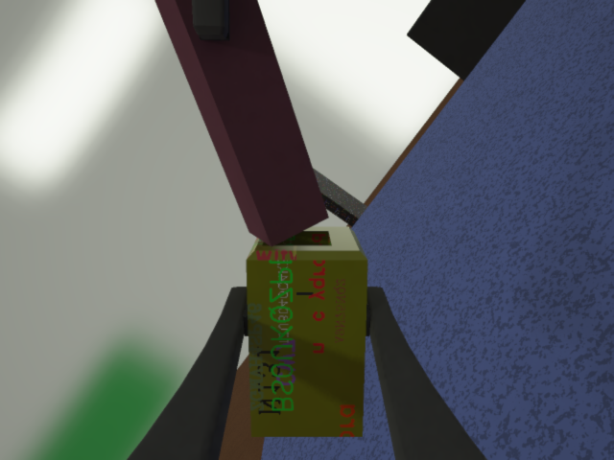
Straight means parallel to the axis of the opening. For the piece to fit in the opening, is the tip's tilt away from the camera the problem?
Yes

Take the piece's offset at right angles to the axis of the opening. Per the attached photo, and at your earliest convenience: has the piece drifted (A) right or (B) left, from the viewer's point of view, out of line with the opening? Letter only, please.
B

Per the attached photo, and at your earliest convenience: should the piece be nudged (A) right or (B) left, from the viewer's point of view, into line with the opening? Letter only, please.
A

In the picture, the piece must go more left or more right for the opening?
More right

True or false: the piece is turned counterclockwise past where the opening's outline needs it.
True

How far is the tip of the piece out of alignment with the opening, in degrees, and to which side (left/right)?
18 degrees, right

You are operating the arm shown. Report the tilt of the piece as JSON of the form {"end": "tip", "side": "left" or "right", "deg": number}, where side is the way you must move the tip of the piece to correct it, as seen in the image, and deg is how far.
{"end": "tip", "side": "left", "deg": 18}

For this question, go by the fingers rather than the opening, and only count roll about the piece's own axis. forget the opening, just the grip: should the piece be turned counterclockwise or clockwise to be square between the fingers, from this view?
clockwise

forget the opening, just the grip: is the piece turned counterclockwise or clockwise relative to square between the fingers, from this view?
counterclockwise

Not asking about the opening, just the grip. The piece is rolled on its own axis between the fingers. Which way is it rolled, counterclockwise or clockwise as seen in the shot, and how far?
Counterclockwise, 24°
